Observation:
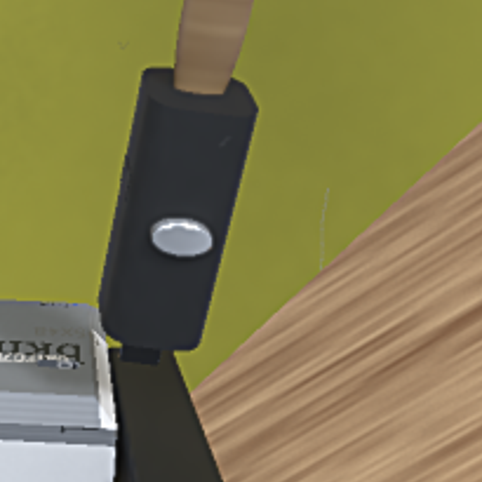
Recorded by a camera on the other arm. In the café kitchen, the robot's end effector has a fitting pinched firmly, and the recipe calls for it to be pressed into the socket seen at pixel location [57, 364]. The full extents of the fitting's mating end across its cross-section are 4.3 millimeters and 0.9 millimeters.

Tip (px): (138, 360)
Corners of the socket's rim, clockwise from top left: (37, 359), (78, 361), (79, 368), (36, 366)
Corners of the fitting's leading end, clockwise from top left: (118, 355), (157, 360), (158, 366), (119, 361)
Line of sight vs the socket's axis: 57°
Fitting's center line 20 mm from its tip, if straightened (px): (150, 192)
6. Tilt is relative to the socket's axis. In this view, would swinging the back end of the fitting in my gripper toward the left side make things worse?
No
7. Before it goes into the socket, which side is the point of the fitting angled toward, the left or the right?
It's angled toward the left.
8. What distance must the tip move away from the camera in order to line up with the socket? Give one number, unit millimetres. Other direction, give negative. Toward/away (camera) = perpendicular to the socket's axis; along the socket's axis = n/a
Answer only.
5.8
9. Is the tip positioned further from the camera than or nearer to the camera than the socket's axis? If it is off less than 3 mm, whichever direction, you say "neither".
Nearer
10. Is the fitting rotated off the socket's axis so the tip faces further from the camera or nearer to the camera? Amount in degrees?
5° further
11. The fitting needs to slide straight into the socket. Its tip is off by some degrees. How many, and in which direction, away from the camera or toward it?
5 degrees, away from the camera.
